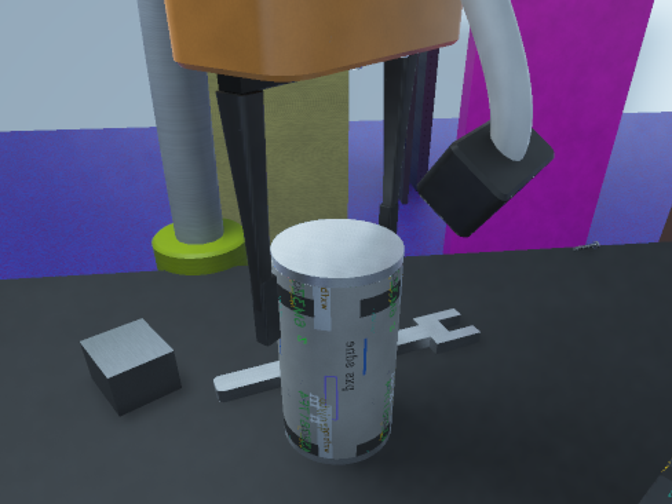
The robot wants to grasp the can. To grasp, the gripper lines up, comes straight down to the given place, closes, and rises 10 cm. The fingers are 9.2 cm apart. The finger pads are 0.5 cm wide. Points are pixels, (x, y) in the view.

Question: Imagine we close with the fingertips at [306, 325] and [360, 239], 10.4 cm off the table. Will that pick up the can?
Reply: Yes.
